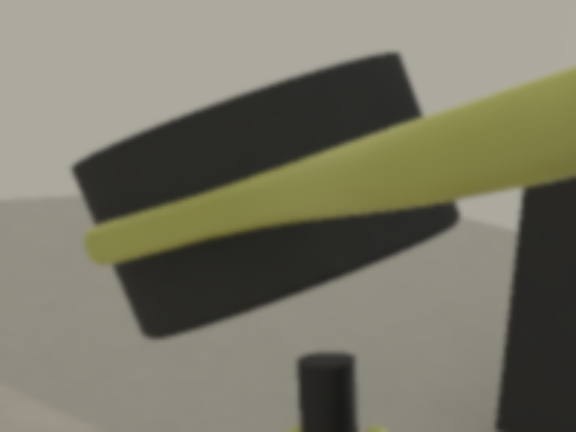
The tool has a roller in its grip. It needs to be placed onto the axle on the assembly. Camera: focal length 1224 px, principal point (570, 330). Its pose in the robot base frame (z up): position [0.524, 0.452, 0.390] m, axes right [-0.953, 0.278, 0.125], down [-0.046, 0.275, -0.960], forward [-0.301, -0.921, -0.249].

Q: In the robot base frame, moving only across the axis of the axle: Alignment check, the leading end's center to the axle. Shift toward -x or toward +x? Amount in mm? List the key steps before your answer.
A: Move to the right ≈ 1.9 mm, along [-0.99, 0.07, 0.11]
Move further from the camera ≈ -1.2 mm, along [-0.08, -1.00, -0.03]
x: 1.9 × -0.99 + -1.2 × -0.08 = -1.8 mm
Answer: -x, 1.8 mm
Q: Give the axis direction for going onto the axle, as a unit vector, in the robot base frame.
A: [-0.11, 0.04, -0.99]
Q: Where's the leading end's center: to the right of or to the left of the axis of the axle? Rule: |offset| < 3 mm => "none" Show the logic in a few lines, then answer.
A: Leading end at (307, 278), axle at (326, 359)
Gap along the axis ≈ 10.1 mm
Pushed straight on, it lands at (311, 357)
Its miss has a component of 15.2 px to the left
Scale that way ≈ 8.17 px/mm
Offset = 15.2 / 8.17 = 1.9 mm
Answer: none
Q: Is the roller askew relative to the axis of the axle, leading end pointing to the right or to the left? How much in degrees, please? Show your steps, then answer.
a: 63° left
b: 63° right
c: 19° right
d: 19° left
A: Leading end at (307, 278)
20 mm back along its center line: (245, 123)
If it were straight, that would be at (300, 114)
The difference has a component of 56.4 px to the left
At about 8.57 px/mm, that's 56.4 / 8.57 = 6.6 mm
Its back end leans asin(6.6 / 20) = 19° that way, so its leading end points to the right
Answer: c
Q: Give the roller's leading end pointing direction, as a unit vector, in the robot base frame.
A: [-0.42, 0.19, -0.89]
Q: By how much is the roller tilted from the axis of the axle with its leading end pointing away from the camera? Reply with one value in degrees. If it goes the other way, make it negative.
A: -8
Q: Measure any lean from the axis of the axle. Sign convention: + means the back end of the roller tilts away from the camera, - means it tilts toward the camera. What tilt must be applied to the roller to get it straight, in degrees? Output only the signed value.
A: -8
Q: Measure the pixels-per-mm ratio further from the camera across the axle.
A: 2.1
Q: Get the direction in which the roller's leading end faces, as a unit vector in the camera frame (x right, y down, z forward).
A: [0.34, 0.92, 0.17]
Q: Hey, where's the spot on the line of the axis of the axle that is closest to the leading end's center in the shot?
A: (323, 280)
